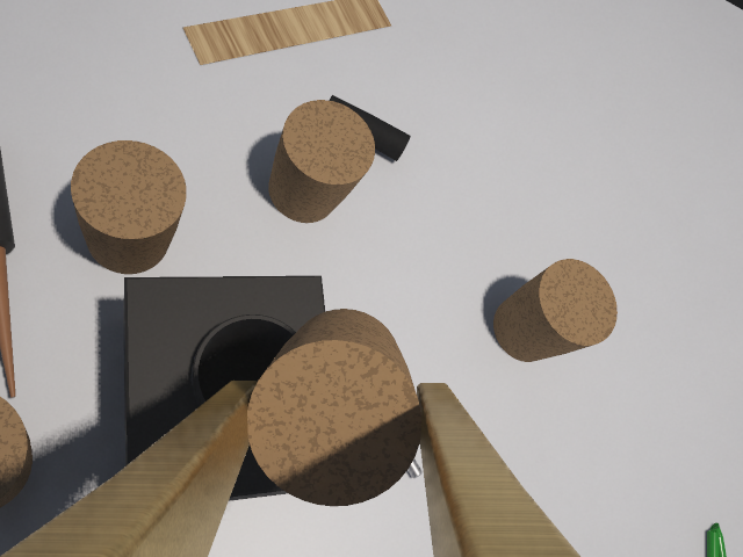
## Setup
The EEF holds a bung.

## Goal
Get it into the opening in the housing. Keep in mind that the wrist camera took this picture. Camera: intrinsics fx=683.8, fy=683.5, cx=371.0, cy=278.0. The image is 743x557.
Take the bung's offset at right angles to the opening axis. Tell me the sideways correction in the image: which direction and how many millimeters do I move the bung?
Left, 17 mm
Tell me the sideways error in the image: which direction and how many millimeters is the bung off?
Right, 17 mm
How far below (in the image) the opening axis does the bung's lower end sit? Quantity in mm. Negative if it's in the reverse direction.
4
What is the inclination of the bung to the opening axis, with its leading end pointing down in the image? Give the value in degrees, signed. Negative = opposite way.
-30
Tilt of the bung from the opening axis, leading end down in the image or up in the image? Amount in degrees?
up, 30°
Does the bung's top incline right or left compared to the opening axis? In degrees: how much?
left, 17°
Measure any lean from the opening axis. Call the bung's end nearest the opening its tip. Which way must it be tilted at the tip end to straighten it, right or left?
left
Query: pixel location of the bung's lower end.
(344, 364)
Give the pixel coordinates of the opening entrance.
(255, 372)
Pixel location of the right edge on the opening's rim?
(309, 376)
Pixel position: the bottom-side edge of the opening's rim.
(252, 429)
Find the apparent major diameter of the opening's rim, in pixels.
112 px
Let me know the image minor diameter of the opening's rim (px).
109 px
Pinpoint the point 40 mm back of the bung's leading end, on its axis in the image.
(334, 422)
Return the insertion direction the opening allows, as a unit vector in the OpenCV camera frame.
[-0.33, 0.33, 0.89]
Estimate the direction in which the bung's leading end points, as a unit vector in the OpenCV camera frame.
[0.01, -0.17, 0.98]
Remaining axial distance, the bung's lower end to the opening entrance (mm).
35 mm
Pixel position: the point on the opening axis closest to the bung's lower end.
(279, 344)
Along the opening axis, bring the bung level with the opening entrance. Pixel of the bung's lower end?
(310, 389)
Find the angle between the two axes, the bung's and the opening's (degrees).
36°
